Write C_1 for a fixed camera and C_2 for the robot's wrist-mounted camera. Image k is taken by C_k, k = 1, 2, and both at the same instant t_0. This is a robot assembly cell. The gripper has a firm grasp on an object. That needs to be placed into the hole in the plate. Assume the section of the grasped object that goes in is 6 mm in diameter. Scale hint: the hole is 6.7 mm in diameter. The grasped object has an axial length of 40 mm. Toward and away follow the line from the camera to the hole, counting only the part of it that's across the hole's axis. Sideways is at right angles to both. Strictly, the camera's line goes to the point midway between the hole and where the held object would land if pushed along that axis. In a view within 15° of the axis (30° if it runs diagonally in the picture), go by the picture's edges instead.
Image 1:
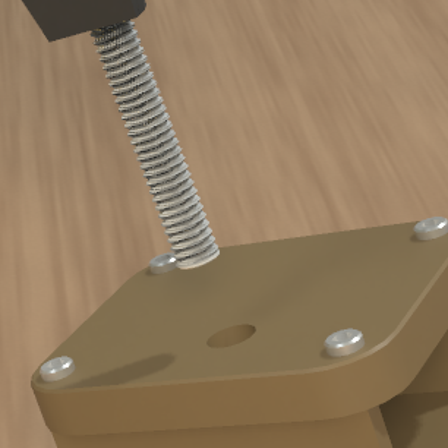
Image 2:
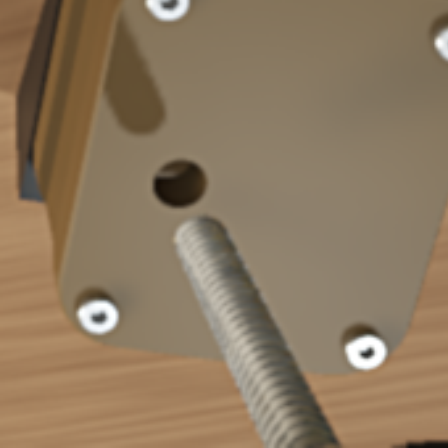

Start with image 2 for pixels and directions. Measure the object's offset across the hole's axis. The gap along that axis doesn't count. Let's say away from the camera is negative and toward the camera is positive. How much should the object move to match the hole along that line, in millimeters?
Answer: -0.7 mm

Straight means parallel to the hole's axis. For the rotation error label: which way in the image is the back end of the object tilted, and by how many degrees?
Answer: Right, 2°
